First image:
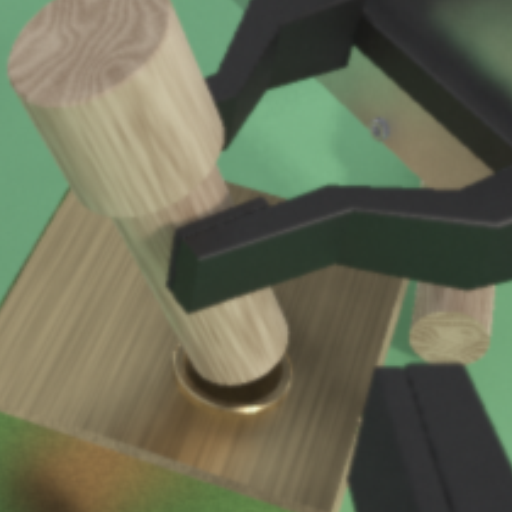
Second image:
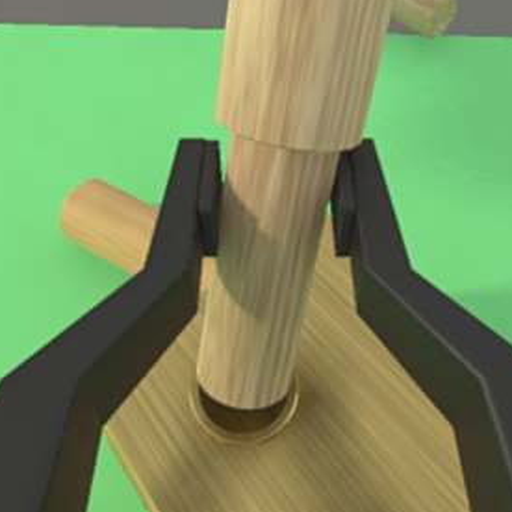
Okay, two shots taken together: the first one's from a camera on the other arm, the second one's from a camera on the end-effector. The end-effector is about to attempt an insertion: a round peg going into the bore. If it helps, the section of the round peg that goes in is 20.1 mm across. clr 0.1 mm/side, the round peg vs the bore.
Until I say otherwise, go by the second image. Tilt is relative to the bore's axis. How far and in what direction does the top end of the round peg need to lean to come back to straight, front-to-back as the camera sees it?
24.7° toward the camera
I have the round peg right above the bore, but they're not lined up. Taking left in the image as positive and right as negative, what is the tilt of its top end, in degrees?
-10.1°
